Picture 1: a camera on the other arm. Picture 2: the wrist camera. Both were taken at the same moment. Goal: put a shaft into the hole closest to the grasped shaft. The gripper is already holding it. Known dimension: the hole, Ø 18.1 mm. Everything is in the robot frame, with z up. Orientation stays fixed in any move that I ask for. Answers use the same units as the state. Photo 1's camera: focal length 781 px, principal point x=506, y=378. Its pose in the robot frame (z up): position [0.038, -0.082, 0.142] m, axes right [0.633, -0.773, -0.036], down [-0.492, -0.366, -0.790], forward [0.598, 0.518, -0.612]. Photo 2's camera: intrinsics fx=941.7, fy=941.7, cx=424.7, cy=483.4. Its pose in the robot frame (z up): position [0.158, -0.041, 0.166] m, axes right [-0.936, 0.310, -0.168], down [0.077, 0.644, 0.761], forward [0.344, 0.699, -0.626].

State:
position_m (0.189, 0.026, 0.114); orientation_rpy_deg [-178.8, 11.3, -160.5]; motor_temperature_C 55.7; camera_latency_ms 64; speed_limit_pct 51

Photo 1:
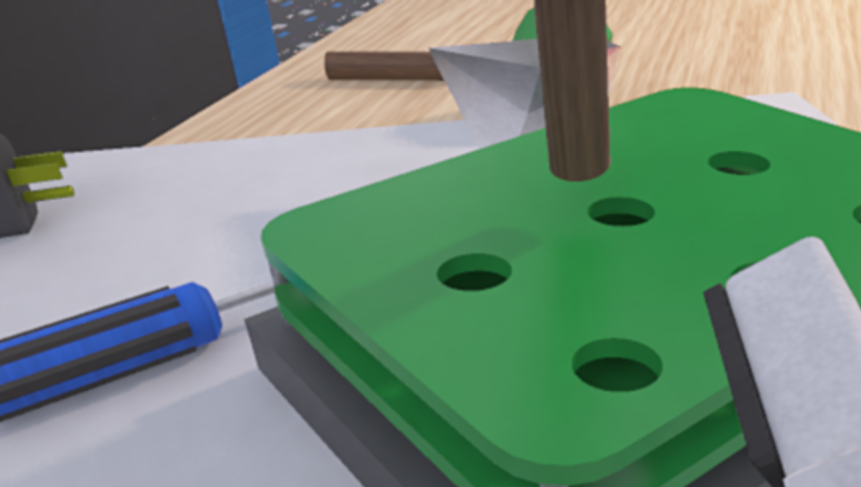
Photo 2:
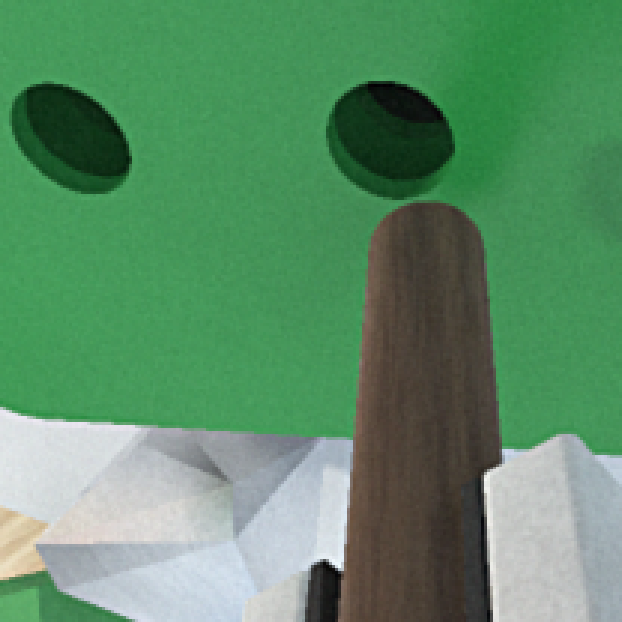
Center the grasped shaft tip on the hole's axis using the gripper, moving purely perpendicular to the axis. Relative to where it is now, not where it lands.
(0.004, -0.011, 0.000)
